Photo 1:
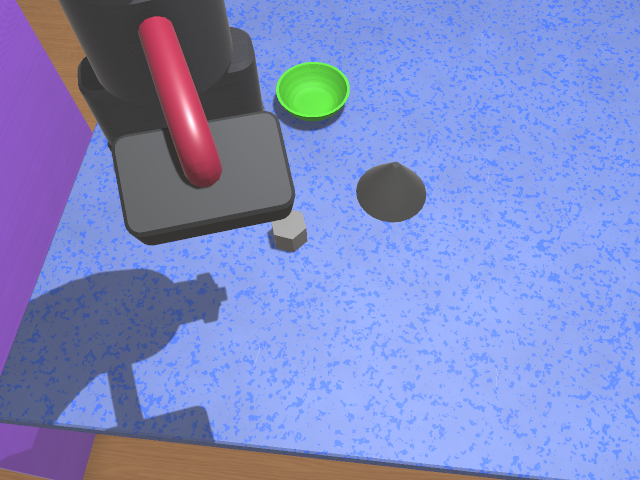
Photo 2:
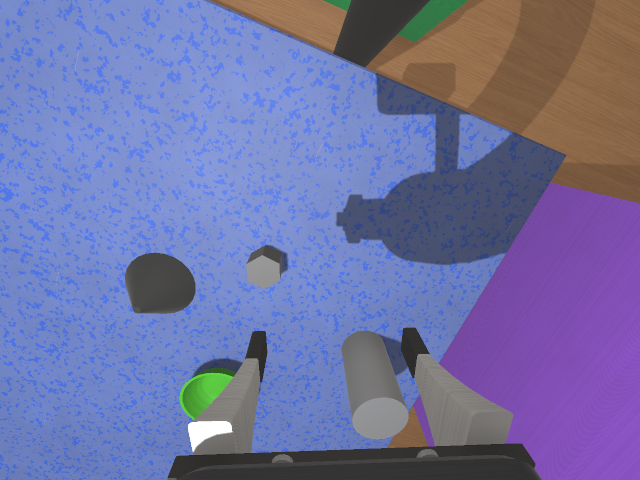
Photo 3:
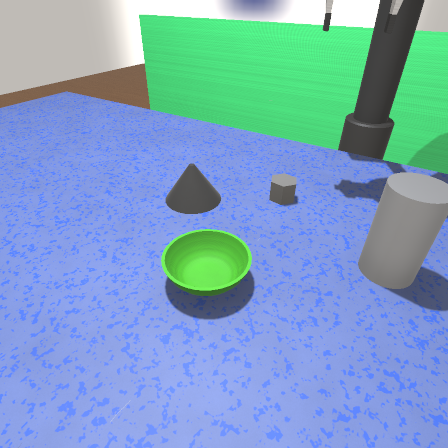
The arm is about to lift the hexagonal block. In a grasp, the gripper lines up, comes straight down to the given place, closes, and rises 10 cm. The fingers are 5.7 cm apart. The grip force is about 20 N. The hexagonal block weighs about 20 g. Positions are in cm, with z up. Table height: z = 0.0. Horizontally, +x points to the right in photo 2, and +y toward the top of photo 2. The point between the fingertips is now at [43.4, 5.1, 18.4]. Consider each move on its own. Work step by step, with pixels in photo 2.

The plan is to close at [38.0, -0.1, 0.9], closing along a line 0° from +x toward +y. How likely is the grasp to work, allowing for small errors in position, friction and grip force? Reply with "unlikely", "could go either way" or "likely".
Open fingertips: [237, 271] and [294, 270]
Their height above the table: 0.9 cm
Way in: clear.
The fingers overlap it by 1.8 cm from their tips.
Width at the pads: 3.0 cm
Once gripped, the pads press on it head-on.
Weight: about 20 g
Center of mass: [265, 266], 0.8 cm horizontally from the middle of where it's gripped
The pads can hold that.
Answer: likely

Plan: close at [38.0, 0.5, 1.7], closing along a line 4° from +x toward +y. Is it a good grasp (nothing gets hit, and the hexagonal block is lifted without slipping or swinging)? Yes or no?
Open fingertips: [236, 271] and [294, 266]
Their height above the table: 1.7 cm
Way in: clear.
The fingers overlap it by 1.0 cm from their tips.
Width at the pads: 3.1 cm
Once gripped, the pads press on it head-on.
Weight: about 20 g
Center of mass: [265, 266], 0.1 cm horizontally from the middle of where it's gripped
The pads can hold that.
Answer: Yes
